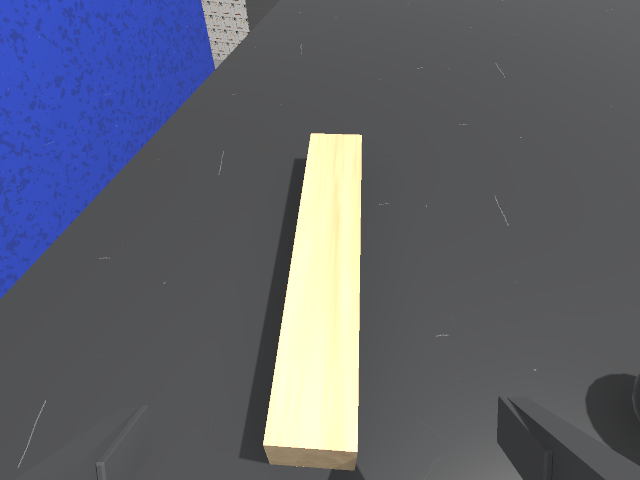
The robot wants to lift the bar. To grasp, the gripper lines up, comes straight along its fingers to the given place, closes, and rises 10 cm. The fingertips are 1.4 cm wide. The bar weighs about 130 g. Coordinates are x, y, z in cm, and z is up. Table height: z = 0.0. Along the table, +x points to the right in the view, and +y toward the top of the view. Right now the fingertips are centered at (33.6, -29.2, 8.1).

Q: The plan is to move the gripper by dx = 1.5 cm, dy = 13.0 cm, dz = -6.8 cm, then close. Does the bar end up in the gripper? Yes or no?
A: Yes
